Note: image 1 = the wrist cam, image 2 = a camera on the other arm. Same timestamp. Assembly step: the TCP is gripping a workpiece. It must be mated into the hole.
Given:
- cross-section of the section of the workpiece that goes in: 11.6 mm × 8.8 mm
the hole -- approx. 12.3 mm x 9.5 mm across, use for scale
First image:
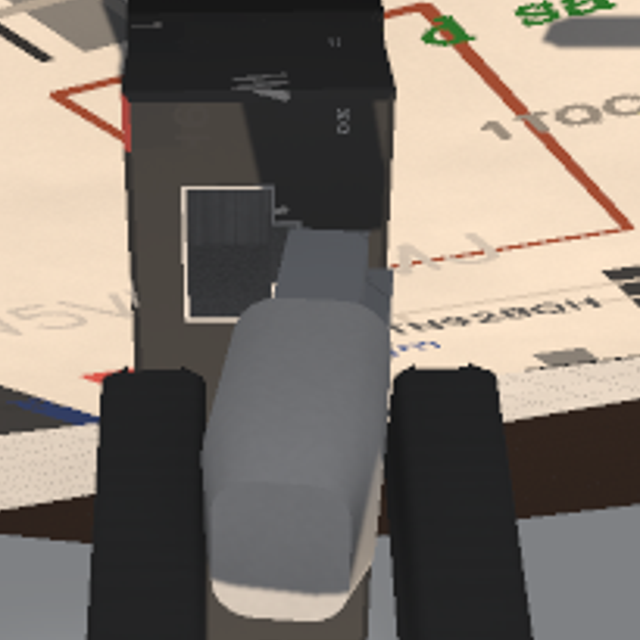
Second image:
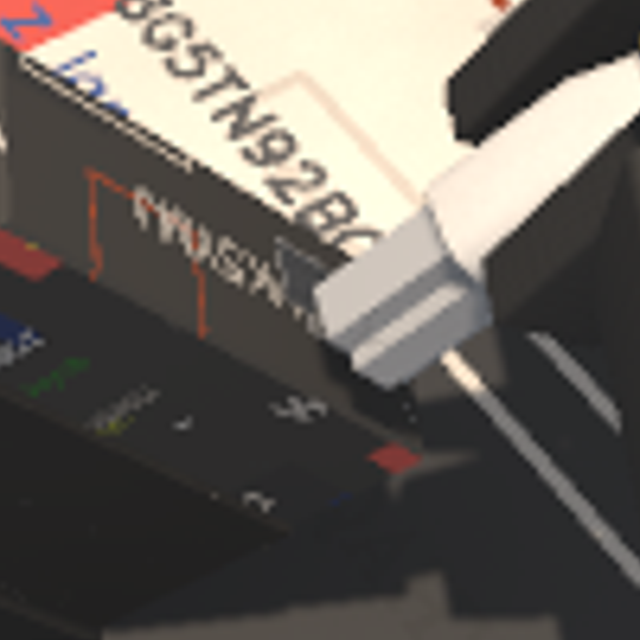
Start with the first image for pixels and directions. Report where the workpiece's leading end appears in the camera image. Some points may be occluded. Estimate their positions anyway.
(327, 291)
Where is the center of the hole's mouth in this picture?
(229, 255)
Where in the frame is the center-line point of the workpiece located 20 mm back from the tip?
(305, 414)
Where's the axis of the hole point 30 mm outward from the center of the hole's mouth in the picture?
(229, 442)
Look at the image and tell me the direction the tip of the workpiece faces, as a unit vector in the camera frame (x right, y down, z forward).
[0.14, -0.57, 0.81]
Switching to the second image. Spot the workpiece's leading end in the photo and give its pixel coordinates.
(357, 337)
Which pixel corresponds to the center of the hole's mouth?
(321, 293)
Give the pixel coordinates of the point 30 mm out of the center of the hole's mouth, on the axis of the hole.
(570, 148)
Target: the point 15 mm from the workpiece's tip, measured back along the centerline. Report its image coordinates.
(477, 250)
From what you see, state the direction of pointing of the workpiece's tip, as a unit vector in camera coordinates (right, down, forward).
[-0.68, 0.54, 0.50]
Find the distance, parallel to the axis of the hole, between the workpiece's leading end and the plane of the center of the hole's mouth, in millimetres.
4 mm
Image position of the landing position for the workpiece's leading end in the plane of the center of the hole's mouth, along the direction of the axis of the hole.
(323, 356)
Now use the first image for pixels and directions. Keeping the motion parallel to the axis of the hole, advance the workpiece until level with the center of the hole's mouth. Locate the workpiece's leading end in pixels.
(325, 268)
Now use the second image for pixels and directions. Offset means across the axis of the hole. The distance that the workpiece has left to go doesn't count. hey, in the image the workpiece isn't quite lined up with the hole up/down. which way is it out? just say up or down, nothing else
down
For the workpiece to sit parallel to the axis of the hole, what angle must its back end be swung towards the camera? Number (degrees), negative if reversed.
+5
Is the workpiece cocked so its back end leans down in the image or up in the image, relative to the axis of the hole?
up
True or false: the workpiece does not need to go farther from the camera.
False
